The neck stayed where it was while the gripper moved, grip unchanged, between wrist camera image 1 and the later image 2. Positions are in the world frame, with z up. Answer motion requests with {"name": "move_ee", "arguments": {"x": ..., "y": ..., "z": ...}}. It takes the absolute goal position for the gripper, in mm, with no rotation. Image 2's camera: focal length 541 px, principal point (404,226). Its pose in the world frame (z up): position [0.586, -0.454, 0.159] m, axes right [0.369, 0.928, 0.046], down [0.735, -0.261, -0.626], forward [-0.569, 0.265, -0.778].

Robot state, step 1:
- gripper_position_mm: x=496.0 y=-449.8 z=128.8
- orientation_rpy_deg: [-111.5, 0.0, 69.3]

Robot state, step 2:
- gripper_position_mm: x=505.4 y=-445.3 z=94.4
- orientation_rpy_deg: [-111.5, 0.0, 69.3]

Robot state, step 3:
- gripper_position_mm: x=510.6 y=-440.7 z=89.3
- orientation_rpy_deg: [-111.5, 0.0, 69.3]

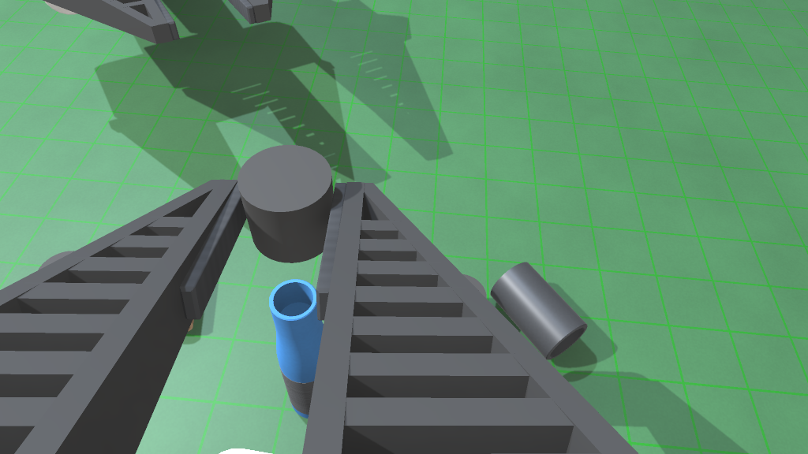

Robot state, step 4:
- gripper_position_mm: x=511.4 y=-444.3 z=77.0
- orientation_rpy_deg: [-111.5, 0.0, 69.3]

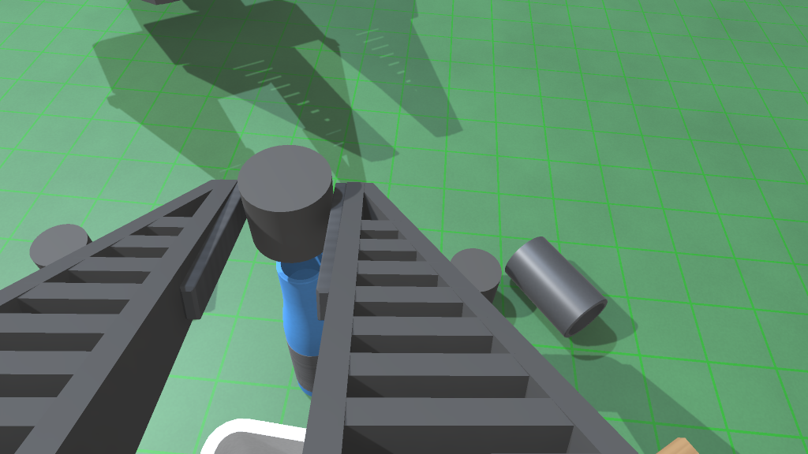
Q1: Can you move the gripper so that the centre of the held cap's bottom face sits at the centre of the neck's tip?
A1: {"name": "move_ee", "arguments": {"x": 511.8, "y": -443.9, "z": 66.0}}

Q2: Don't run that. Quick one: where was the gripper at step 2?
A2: x=505.4 y=-445.3 z=94.4
